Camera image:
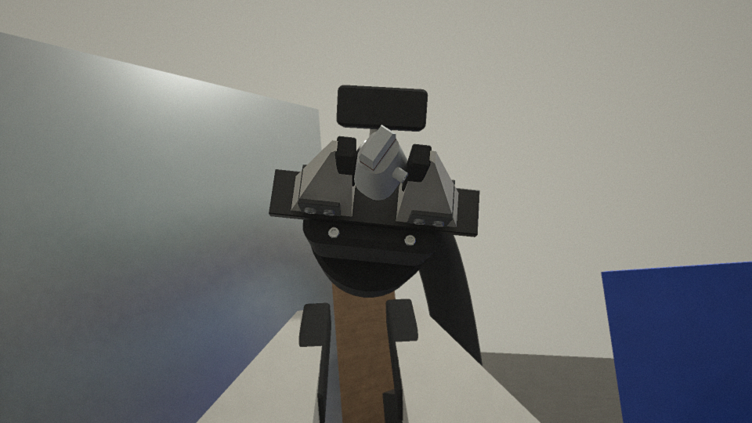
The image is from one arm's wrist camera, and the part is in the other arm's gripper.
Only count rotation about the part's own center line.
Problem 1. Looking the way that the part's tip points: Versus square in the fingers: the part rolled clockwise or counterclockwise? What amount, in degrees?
Counterclockwise, 29°
